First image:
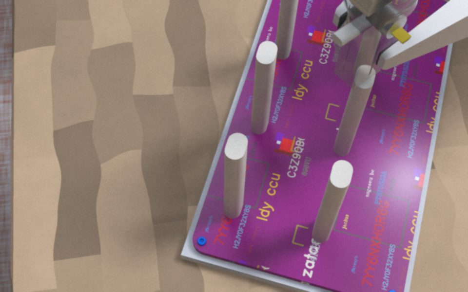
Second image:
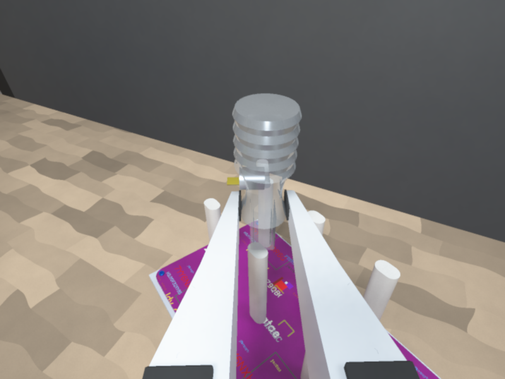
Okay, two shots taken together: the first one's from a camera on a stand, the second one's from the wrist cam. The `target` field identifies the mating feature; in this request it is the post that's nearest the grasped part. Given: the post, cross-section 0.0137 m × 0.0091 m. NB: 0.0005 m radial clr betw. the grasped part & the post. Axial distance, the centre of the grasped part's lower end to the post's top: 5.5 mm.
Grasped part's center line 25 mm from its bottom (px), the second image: [263, 206]
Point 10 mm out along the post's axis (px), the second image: [257, 238]
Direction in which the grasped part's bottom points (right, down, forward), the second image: [-0.01, 0.79, 0.62]

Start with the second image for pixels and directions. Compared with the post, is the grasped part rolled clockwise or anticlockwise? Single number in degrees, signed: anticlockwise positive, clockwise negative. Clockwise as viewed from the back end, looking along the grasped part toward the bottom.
-35

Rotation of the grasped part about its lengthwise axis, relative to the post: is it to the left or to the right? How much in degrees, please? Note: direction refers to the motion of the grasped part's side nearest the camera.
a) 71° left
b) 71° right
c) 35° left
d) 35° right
c
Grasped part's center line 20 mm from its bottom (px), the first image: [365, 44]

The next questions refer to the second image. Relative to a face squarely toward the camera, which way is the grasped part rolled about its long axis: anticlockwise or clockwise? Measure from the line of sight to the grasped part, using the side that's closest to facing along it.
Anticlockwise
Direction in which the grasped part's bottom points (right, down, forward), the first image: [-0.03, 0.50, 0.87]
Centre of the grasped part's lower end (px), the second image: [261, 238]

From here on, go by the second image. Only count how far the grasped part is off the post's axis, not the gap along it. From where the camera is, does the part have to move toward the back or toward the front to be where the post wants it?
front

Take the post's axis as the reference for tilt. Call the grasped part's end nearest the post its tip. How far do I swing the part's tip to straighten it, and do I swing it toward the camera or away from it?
2°, toward the camera

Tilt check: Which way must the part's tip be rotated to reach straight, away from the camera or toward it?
The tip must be rotated 2° toward the camera.
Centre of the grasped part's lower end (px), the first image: [357, 71]
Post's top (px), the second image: [257, 250]

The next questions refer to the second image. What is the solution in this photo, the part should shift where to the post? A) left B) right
A
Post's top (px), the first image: [365, 76]
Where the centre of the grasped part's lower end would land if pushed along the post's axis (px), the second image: [261, 244]
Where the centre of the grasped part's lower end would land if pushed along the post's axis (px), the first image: [355, 77]

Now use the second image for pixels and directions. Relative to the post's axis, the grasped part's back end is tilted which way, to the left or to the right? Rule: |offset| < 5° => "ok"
ok

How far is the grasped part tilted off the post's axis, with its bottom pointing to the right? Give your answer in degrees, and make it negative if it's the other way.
-1

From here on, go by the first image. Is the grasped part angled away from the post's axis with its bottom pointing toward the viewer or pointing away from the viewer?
Toward
